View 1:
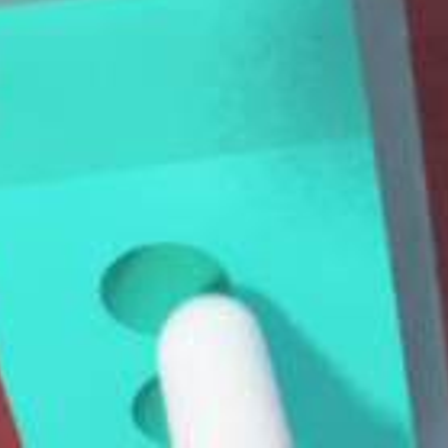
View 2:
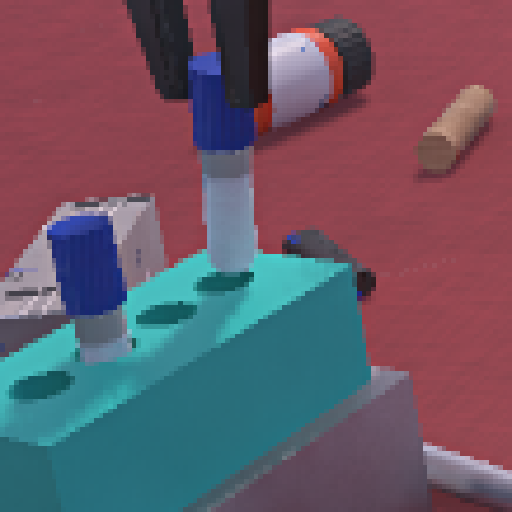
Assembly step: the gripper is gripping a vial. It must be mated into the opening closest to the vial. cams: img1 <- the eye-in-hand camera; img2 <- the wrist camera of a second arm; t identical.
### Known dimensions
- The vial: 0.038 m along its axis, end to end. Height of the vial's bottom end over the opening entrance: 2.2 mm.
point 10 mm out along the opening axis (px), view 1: (163, 401)
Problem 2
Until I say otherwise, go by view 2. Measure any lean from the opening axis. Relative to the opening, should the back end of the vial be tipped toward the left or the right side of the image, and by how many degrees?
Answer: Toward the left side, 6 degrees
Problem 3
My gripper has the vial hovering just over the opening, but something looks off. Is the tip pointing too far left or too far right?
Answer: Too far left.
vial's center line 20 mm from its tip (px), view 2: (226, 165)
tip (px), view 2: (233, 272)
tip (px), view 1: (201, 309)
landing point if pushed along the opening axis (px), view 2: (235, 284)
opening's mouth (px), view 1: (165, 290)
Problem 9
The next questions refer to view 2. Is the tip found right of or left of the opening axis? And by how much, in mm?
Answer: 2 mm right
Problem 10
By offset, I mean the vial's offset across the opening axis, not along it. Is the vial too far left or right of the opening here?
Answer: right
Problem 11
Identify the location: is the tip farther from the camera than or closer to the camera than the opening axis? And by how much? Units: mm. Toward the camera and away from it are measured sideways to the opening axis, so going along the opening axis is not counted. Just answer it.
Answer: 2 mm closer
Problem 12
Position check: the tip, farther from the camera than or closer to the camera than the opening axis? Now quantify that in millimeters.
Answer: 2 mm closer
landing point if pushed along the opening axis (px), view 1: (201, 286)
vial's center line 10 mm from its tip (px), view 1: (226, 421)
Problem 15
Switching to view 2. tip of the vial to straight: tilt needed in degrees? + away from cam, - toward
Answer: -8°
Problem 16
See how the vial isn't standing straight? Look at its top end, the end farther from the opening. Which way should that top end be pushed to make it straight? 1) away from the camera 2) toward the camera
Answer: 1
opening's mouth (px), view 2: (223, 281)
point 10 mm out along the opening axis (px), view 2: (213, 227)
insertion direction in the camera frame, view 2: [0.16, 0.94, 0.30]
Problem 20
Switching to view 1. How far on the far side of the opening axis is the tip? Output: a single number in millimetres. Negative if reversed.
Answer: 0
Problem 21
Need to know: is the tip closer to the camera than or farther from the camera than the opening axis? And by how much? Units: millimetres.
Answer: 0 mm
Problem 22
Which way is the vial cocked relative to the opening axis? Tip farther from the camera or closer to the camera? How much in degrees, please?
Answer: 1° farther
